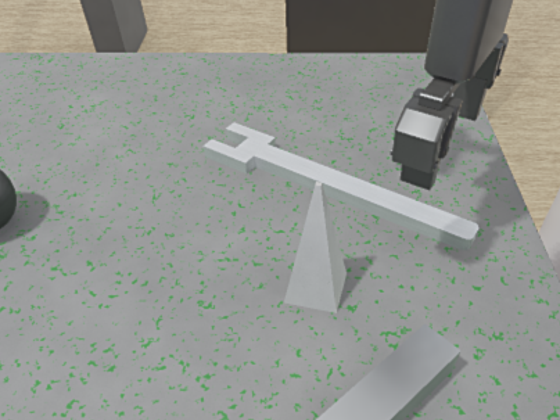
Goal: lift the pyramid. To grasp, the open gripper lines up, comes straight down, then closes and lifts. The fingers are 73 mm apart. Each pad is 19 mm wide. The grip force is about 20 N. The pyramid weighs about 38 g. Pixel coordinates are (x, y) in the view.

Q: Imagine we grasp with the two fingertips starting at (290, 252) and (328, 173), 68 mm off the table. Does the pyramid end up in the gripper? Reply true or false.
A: true
